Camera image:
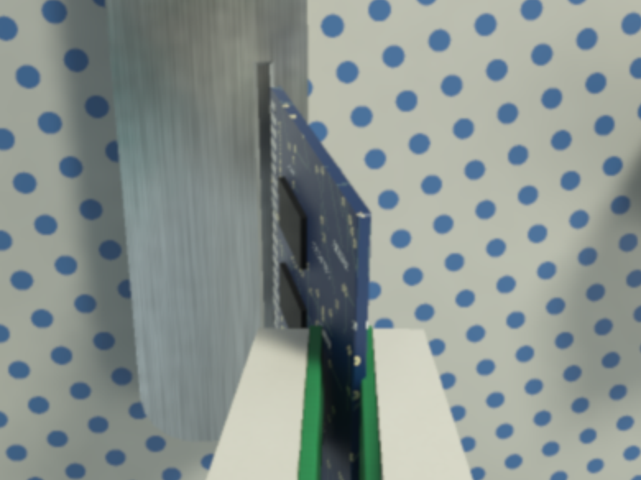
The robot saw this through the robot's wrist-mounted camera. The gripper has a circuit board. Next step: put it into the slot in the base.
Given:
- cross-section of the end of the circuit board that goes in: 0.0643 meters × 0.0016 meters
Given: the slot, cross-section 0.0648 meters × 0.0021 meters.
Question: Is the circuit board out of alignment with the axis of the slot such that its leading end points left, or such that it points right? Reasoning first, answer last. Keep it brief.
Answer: Leading end at (278, 275)
30 mm back along its center line: (322, 379)
If it were straight, that would be at (290, 374)
The difference has a component of 31.1 px right
At about 7.47 px/mm, that's 31.1 / 7.47 = 4.2 mm
Its rear end leans asin(4.2 / 30) = 8° that way, so its leading end points left
Answer: Left
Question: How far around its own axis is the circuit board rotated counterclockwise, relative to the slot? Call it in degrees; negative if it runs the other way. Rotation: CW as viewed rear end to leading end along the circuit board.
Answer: 0
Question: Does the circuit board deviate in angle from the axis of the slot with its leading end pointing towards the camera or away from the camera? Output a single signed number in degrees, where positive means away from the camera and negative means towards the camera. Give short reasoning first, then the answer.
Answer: Leading end at (278, 275)
30 mm back along its center line: (322, 379)
If it were straight, that would be at (290, 374)
The difference has a component of 10.7 px away from the camera
At about 6.35 px/mm, that's 10.7 / 6.35 = 1.7 mm
Its rear end leans asin(1.7 / 30) = 3° that way, so its leading end points towards the camera
Answer: -3
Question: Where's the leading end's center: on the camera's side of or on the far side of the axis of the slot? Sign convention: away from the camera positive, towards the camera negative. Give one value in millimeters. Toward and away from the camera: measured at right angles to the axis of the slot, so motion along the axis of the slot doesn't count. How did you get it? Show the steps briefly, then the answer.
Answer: Leading end at (278, 275), slot at (267, 243)
Gap along the axis ≈ 14.8 mm
Pushed straight in, it lands at (273, 239)
Its miss has a component of 3.5 px towards the camera
Scale that way ≈ 5.08 px/mm
Offset = 3.5 / 5.08 = 0.7 mm
Answer: -0.7
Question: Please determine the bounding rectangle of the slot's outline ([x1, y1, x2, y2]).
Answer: [257, 69, 276, 393]
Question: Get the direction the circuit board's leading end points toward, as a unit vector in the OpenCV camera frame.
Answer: [-0.27, -0.40, 0.87]
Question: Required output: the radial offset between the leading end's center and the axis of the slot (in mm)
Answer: 1.3
